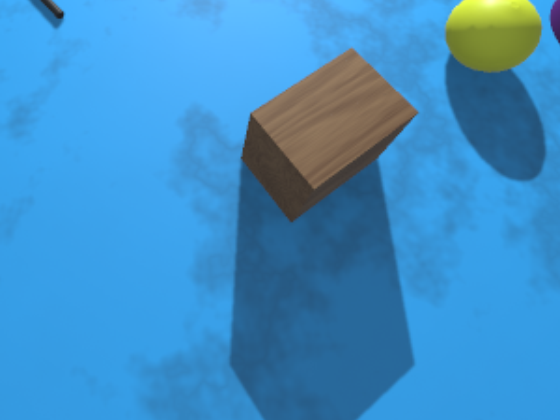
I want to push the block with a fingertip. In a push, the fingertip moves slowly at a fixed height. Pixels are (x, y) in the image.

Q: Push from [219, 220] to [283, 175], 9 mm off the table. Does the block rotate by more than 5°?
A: No.

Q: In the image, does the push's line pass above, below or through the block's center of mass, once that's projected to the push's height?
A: Through it

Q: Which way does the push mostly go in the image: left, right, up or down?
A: right
